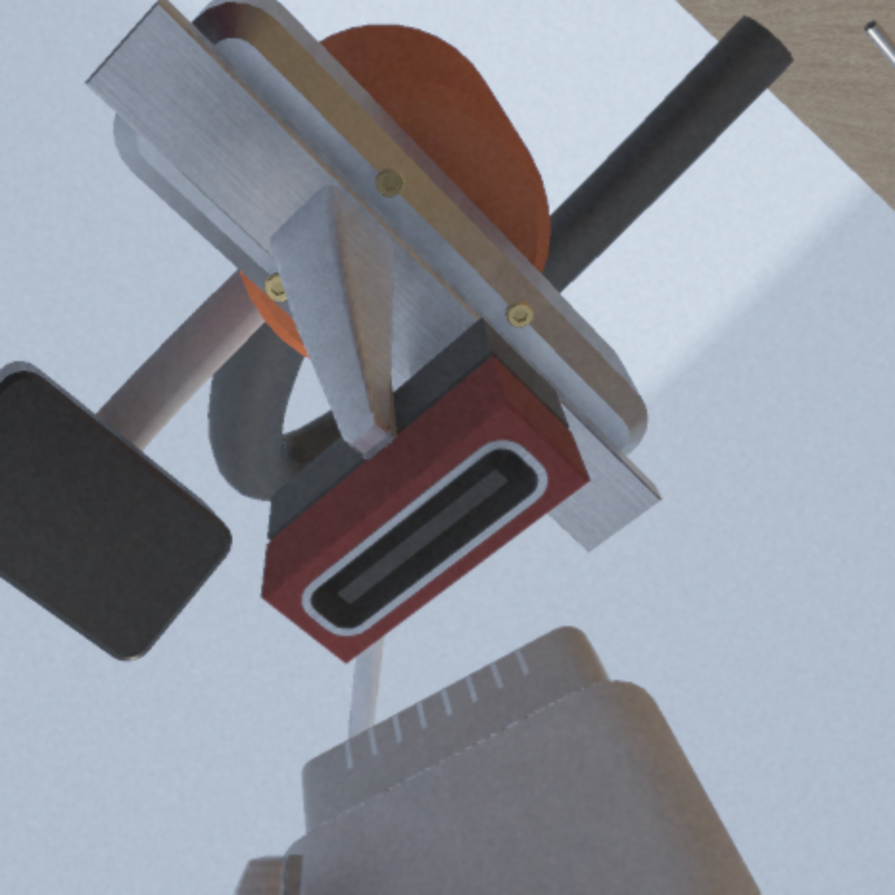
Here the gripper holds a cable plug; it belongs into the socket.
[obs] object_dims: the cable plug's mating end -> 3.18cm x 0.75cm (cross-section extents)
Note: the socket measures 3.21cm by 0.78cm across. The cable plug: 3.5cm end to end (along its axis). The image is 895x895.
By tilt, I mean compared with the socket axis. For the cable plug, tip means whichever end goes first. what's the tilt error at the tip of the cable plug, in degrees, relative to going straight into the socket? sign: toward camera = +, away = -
-3.4°
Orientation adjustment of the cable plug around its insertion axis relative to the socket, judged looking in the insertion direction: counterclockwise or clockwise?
counterclockwise
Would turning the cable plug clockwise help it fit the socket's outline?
No.
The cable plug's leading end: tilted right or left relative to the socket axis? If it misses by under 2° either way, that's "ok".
Left
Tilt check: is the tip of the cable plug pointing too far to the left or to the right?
left
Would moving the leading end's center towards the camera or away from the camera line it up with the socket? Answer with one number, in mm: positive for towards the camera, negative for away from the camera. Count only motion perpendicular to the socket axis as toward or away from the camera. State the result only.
4
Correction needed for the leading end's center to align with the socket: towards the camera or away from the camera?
Towards
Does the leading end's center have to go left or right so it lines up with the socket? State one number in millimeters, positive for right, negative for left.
-1
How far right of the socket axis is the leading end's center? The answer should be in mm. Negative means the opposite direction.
1
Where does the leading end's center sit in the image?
(448, 718)
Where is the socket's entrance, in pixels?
(420, 542)
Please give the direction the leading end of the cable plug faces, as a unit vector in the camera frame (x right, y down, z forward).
[-0.09, -0.38, 0.92]
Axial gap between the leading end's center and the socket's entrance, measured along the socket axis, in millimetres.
24 mm
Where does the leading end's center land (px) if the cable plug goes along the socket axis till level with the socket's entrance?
(430, 568)
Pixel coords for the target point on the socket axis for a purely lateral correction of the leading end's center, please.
(437, 689)
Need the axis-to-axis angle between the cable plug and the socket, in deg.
6.8
